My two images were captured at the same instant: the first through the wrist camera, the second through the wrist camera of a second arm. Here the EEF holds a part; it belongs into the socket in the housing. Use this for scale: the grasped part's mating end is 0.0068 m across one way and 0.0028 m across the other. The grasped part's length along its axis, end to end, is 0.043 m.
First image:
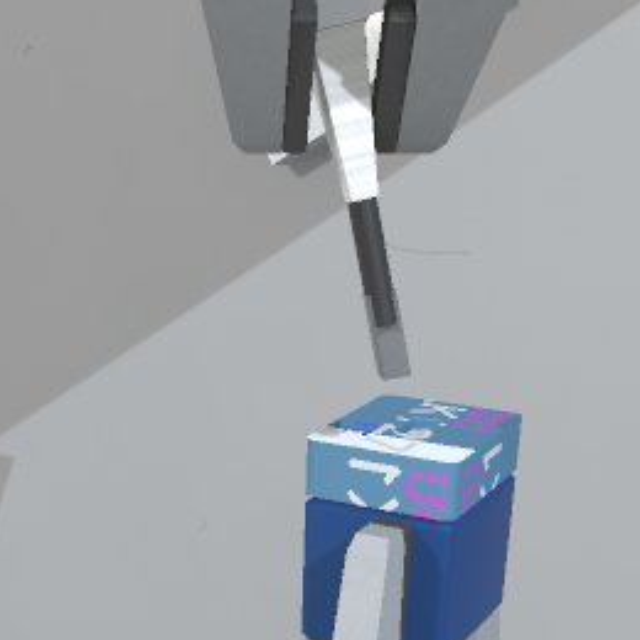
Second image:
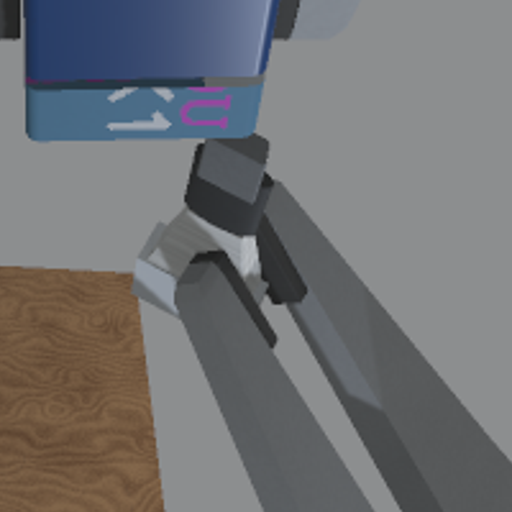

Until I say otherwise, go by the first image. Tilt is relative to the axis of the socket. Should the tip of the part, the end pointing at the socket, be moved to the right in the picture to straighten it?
No
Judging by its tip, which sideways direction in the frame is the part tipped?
Right
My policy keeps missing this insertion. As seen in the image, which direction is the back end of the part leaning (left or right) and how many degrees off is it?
Left, 14 degrees
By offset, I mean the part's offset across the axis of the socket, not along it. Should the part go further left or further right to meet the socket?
right
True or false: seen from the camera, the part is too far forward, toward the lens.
True
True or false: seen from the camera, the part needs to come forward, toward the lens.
False
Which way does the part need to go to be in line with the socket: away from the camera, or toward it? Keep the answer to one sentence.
It needs to go away from the camera.
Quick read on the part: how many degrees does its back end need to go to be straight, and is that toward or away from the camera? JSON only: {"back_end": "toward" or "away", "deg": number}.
{"back_end": "toward", "deg": 6}
